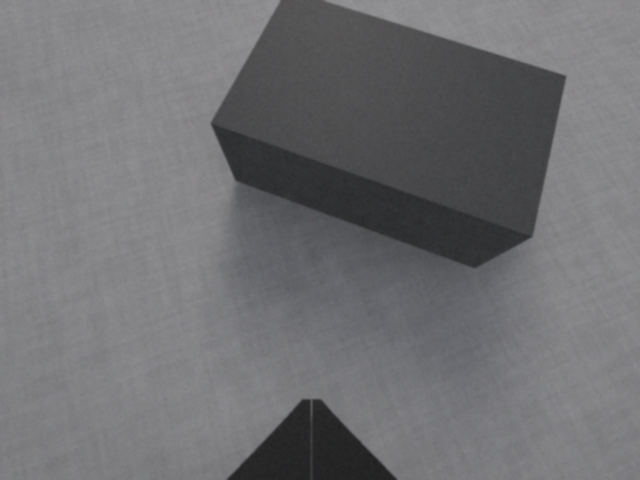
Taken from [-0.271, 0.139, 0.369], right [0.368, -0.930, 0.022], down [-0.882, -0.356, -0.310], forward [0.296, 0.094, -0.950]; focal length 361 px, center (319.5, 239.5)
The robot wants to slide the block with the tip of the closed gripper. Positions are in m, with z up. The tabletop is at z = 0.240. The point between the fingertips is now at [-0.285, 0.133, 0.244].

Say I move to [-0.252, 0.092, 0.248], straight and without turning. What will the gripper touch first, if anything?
Nothing

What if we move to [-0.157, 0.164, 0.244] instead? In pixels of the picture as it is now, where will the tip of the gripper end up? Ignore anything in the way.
[356, 73]

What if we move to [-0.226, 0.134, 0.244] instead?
[370, 241]
